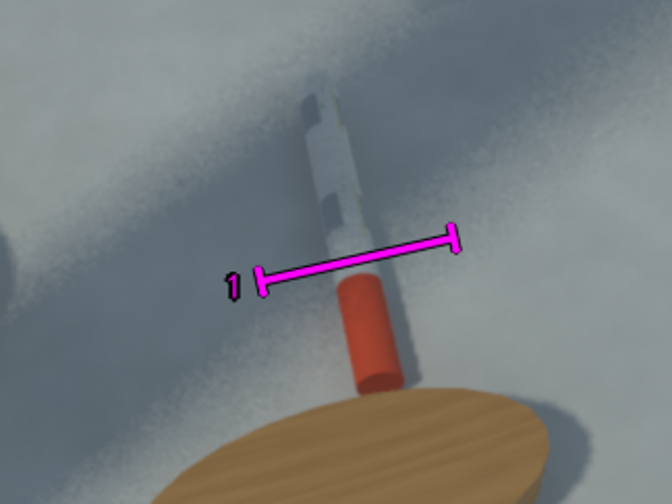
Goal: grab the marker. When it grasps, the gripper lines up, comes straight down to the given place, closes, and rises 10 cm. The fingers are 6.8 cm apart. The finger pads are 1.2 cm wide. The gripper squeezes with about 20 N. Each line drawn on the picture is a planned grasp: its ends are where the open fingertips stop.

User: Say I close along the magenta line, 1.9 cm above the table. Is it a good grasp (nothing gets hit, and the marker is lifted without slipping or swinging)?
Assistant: No.
